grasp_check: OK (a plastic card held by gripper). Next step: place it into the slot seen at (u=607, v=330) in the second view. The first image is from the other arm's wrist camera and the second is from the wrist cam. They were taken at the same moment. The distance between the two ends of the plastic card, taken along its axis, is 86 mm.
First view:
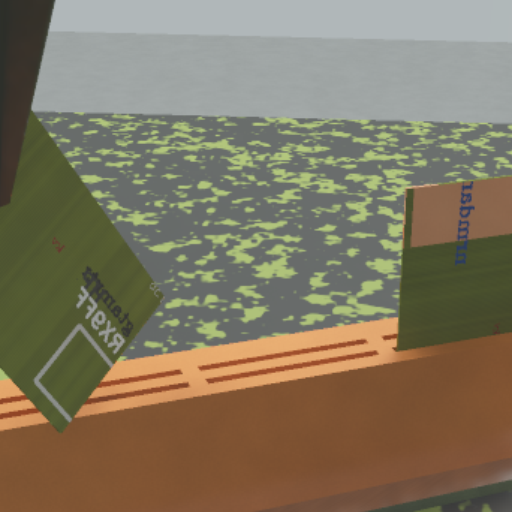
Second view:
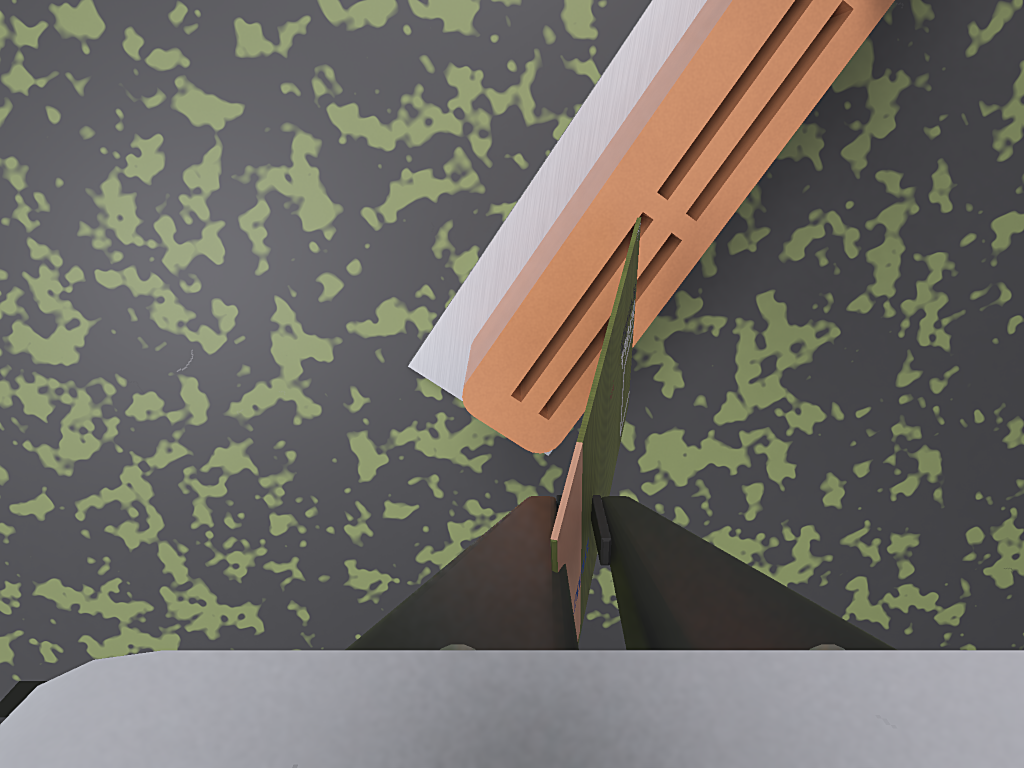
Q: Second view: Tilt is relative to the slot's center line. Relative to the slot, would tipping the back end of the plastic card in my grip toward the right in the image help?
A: Yes

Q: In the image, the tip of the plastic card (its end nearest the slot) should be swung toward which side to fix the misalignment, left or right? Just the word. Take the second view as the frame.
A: left

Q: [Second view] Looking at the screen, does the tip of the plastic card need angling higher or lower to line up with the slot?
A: Lower

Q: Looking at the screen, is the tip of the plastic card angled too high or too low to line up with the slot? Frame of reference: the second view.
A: Too high

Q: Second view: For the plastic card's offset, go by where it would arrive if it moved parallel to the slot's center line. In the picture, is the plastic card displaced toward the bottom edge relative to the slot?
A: No

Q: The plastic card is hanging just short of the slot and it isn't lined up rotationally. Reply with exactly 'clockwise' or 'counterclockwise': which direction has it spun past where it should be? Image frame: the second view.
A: counterclockwise

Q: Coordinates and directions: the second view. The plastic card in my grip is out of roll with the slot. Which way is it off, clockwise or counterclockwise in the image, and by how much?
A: Counterclockwise, by 34.4°.
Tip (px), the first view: (114, 363)
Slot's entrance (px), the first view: (95, 400)
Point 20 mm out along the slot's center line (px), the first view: (87, 337)
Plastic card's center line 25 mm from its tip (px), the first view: (62, 298)
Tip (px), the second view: (632, 319)
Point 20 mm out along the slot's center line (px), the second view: (619, 350)
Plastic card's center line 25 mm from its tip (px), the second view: (616, 388)
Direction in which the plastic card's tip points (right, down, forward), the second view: [0.25, -0.65, 0.72]
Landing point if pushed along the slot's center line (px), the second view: (625, 309)
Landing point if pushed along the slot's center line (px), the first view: (118, 397)
